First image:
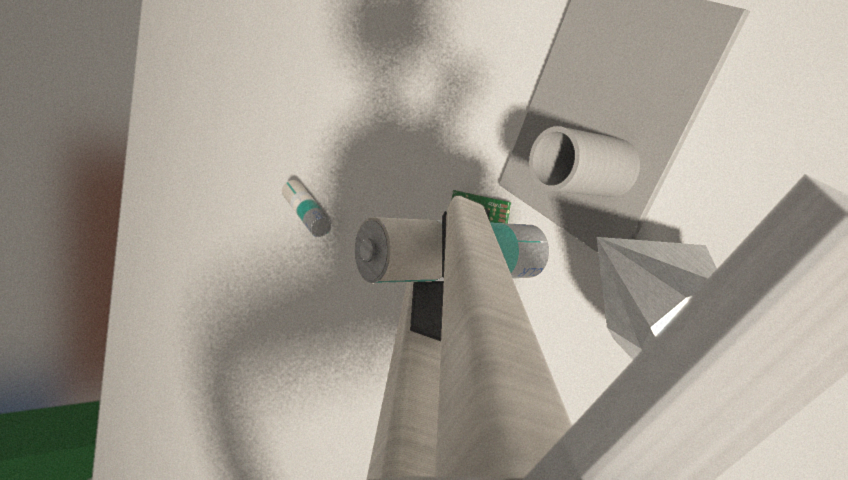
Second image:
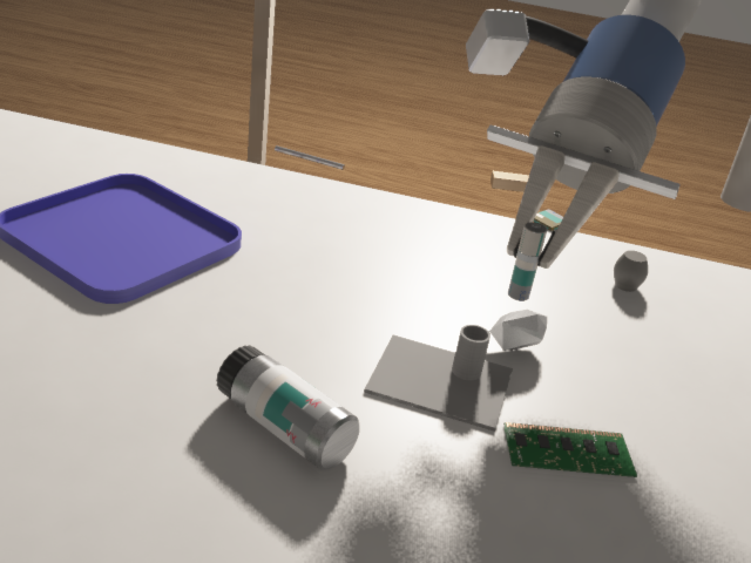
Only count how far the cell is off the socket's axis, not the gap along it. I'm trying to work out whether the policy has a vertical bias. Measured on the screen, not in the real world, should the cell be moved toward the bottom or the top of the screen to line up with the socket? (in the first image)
Top
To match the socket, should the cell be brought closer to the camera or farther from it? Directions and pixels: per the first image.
Farther
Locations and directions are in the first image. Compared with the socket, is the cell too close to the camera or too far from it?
Too close
